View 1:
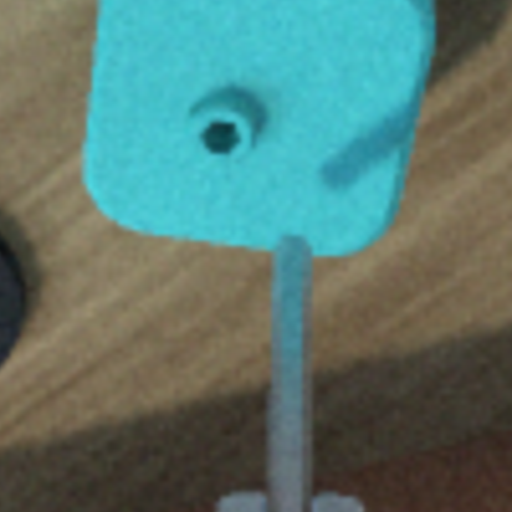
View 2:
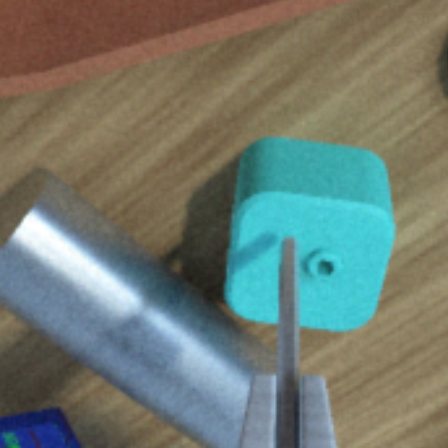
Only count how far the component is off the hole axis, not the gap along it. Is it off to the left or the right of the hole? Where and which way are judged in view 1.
right

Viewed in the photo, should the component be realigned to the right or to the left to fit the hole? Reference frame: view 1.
Left

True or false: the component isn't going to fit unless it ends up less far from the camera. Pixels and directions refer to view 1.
True
